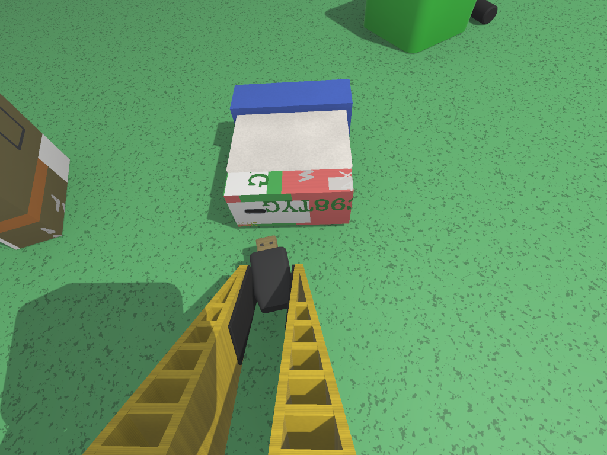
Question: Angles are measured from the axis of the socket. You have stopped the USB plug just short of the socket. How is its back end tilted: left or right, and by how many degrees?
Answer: Right, 12°
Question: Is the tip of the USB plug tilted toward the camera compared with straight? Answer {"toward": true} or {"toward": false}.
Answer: {"toward": false}
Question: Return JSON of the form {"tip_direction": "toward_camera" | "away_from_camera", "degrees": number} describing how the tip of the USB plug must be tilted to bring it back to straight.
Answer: {"tip_direction": "toward_camera", "degrees": 2}
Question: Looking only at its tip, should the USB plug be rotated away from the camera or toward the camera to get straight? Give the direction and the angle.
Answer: Toward the camera, 2°
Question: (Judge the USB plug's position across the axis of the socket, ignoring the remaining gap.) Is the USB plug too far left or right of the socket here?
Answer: right
